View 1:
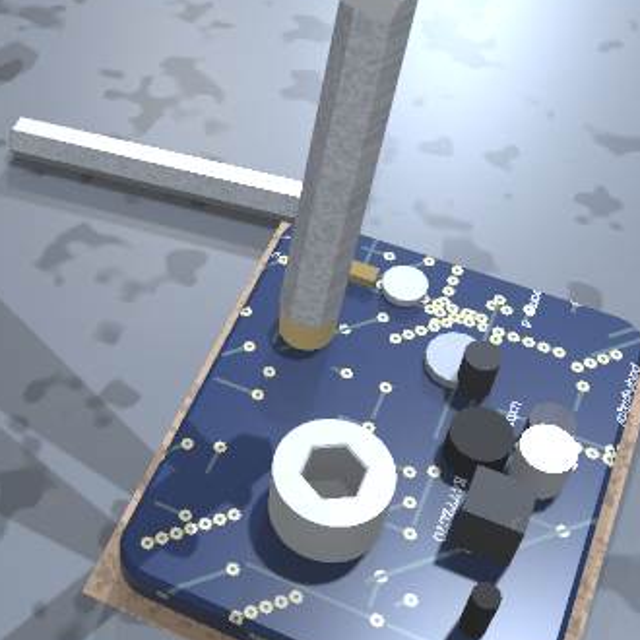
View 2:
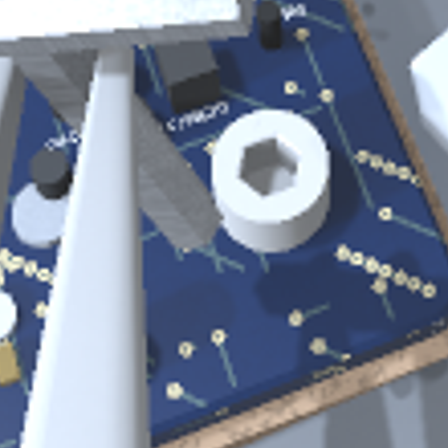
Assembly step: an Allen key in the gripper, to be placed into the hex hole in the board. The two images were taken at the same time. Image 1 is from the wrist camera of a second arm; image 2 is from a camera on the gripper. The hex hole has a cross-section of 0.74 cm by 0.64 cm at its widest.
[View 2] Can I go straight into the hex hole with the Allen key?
No. Tilt the Allen key's tail end 11.1° right, pivoting on its tip. Turn it 21.3° counterclockwise, as seen from its tail end. Move the Allen key 9.1 mm right and 10.0 mm to the far side. Then guide it straight in.
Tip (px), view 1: (308, 310)
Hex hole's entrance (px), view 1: (334, 471)
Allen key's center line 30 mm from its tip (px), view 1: (360, 78)
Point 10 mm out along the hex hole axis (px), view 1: (342, 424)
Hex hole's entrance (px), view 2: (269, 165)
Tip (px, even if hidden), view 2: (194, 221)
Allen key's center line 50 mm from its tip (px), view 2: (38, 29)
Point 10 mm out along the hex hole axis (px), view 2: (266, 128)
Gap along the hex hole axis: 12.4 mm
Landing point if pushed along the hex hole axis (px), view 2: (202, 263)
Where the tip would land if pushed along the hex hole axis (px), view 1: (300, 372)
